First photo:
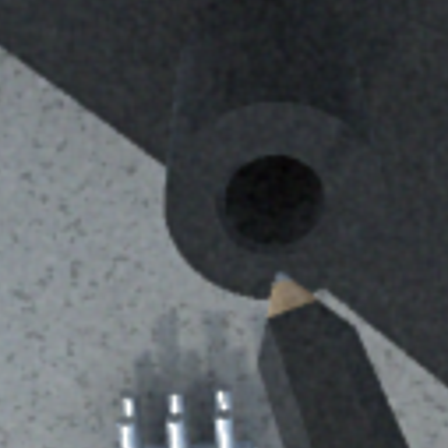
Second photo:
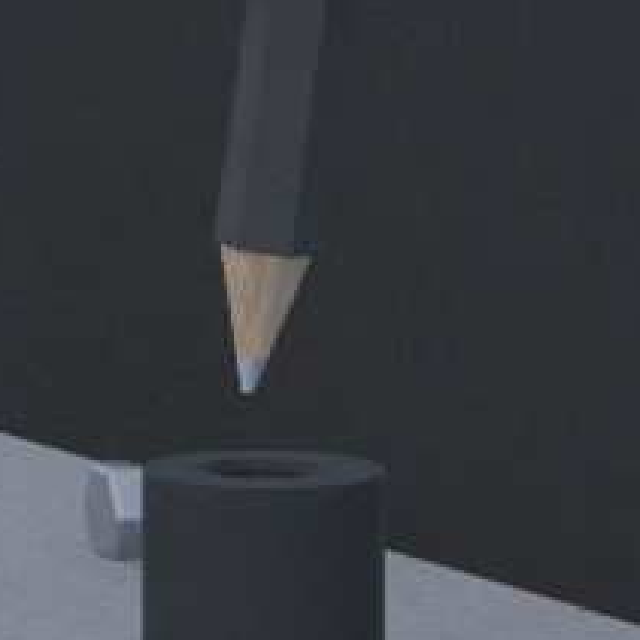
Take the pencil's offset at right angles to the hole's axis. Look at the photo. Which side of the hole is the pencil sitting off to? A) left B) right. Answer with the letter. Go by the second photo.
A
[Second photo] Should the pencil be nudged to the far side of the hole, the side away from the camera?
Yes
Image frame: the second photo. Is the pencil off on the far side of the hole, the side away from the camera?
No
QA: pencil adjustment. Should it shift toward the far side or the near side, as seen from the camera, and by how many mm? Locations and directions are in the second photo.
Far side, 4.5 mm
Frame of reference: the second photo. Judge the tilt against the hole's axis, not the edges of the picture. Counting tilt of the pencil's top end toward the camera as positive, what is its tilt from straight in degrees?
3°
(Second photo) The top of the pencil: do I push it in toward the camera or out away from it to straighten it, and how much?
Out away from the camera, 3 degrees
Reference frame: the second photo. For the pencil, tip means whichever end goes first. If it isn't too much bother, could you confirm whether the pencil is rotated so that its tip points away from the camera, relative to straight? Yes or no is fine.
Yes
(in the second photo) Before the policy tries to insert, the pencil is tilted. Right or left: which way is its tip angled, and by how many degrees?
Left, 8 degrees
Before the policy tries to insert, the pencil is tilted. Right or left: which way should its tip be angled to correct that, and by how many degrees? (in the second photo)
Right, 8 degrees
